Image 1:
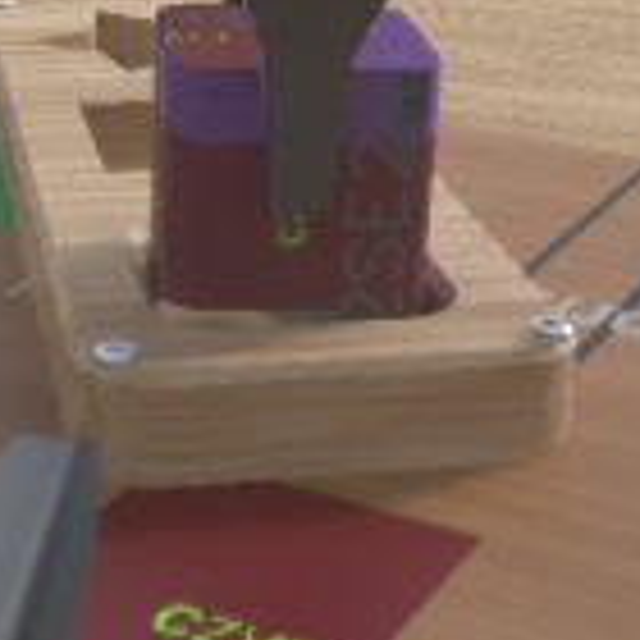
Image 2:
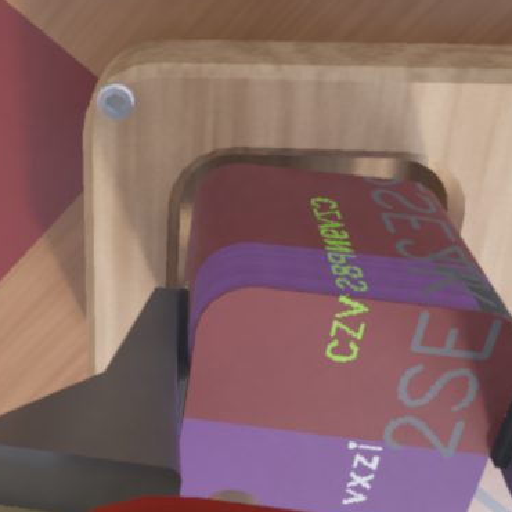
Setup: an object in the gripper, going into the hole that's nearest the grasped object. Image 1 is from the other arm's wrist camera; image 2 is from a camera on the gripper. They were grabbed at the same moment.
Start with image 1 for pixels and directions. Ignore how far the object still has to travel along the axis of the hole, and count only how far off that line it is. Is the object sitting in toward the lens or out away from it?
in
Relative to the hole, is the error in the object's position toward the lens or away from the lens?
Toward the lens
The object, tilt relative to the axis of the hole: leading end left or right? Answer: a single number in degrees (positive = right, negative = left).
-1
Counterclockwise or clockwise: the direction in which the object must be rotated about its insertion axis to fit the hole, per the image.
counterclockwise
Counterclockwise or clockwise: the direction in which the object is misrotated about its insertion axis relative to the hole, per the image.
clockwise
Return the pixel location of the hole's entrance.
[285, 265]
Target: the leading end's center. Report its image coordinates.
[281, 263]
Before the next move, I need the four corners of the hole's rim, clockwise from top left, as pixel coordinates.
[128, 224], [383, 212], [459, 310], [170, 326]
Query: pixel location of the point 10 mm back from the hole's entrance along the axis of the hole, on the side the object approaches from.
[287, 203]
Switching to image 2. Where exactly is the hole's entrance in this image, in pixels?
[305, 278]
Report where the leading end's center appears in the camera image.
[301, 276]
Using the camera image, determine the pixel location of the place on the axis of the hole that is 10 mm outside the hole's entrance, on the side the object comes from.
[313, 311]
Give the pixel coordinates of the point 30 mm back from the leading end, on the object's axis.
[329, 396]
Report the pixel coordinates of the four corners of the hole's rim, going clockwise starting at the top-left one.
[182, 156], [461, 165], [415, 388], [173, 373]
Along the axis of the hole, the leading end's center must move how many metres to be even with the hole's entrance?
0.0006 m
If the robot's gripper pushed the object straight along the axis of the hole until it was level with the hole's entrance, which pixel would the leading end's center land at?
[300, 274]
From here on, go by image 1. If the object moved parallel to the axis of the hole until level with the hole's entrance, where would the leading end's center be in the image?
[281, 267]
